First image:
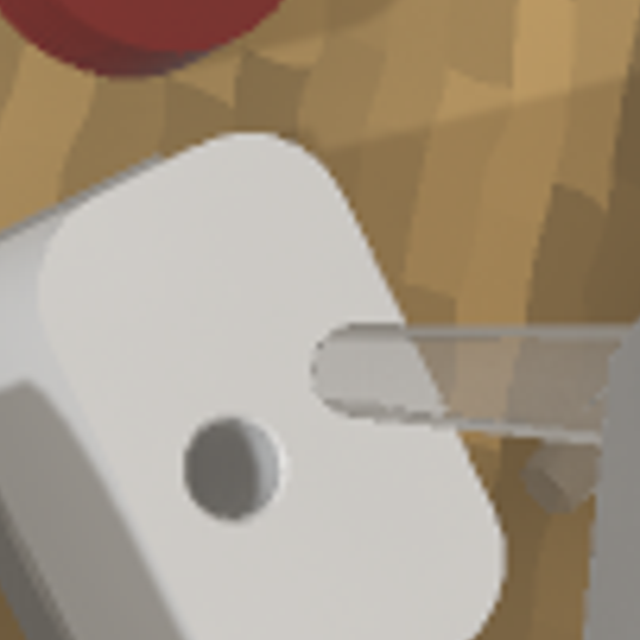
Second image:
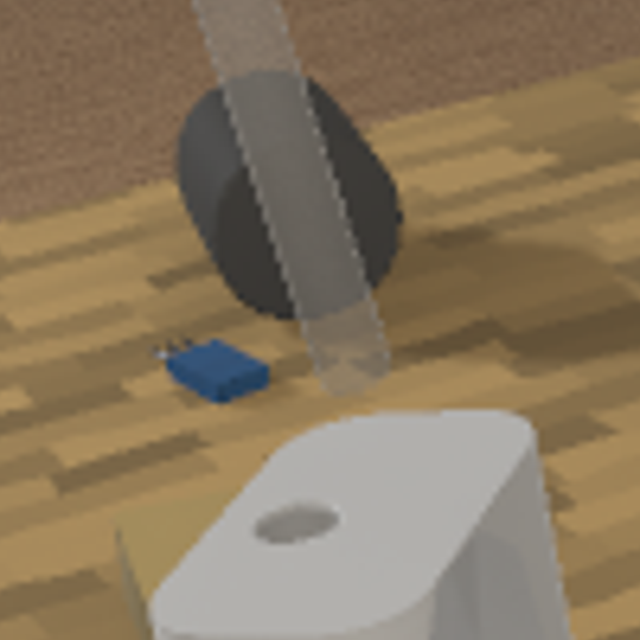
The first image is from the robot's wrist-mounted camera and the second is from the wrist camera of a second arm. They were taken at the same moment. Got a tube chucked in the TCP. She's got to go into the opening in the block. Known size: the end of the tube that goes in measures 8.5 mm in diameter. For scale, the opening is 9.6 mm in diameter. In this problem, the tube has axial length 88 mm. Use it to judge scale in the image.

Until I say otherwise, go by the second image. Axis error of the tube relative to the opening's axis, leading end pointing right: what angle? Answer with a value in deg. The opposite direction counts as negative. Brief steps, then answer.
Leading end at x=357, y=378
30 mm back along its center line: x=278, y=132
If it were straight, that would be at x=302, y=123
The difference has a component of 26.1 px left
At about 9.34 px/mm, that's 26.1 / 9.34 = 2.8 mm
Its back end leans asin(2.8 / 30) = 5° that way, so its leading end points right
Answer: 5
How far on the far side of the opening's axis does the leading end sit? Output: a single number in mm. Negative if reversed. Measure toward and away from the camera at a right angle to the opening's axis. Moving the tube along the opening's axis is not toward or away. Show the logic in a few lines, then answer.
The second image: leading end at x=357, y=378, opening at x=298, y=521
The first image: leading end at x=351, y=370, opening at x=235, y=468
Let g be the gap along the axis, d the offset away from the second image's camera, and s the offset to the right in the second image
s ≈ 10.3 mm
In the second image it looks 14.2 mm out along the axis: 0.91 g + 0.41 d - 0.01 s = 14.2
In the first image it looks 11.4 mm out along the axis: 0.34 g - 0.71 d + 0.62 s = 11.4
Solving: g = 15.5 mm, d = 0.4 mm
Answer: 0.4
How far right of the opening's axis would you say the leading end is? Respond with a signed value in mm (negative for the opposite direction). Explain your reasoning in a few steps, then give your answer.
Leading end at x=357, y=378, opening at x=298, y=521
Gap along the axis ≈ 15.5 mm
Pushed straight in, it lands at x=384, y=500
Its miss has a component of 88.2 px right
Scale that way ≈ 8.6 px/mm
Offset = 88.2 / 8.6 = 10.3 mm
Answer: 10.3
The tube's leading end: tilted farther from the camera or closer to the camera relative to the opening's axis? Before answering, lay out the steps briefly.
If it were straight, the tube would be seen about 69° from end-on
It's seen about 67° from end-on
Its back end leans 69 - 67 = 2° closer to the camera, so its leading end points farther from the camera
Answer: Farther
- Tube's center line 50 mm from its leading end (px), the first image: x=594, y=385
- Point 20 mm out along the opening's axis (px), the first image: x=311, y=461
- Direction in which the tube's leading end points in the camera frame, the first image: [-0.32, -0.05, 0.95]
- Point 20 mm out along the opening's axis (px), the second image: x=261, y=364
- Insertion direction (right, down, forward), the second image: [0.23, 0.85, 0.47]
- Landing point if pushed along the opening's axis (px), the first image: x=291, y=381
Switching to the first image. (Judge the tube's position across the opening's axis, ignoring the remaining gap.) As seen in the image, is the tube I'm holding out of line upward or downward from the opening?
upward
